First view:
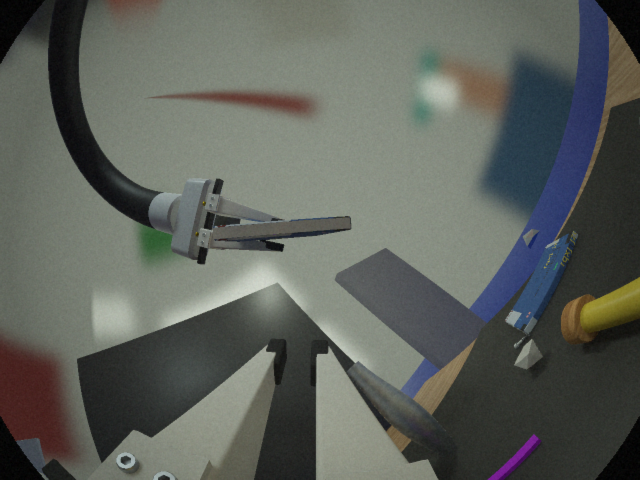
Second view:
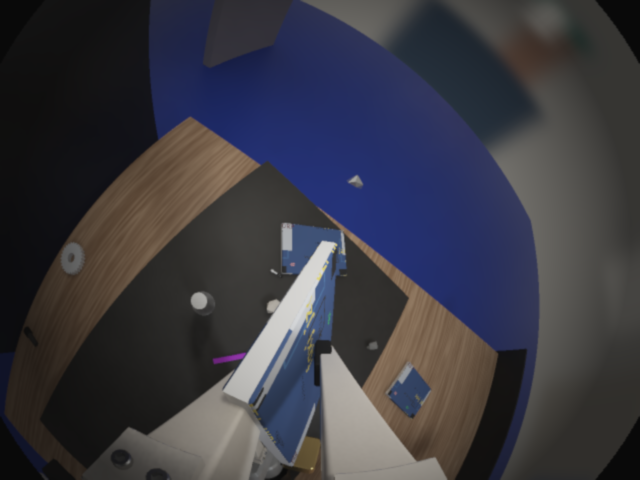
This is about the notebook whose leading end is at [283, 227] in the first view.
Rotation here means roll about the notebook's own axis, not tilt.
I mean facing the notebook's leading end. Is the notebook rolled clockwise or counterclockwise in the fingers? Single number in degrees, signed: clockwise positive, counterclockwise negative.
-17
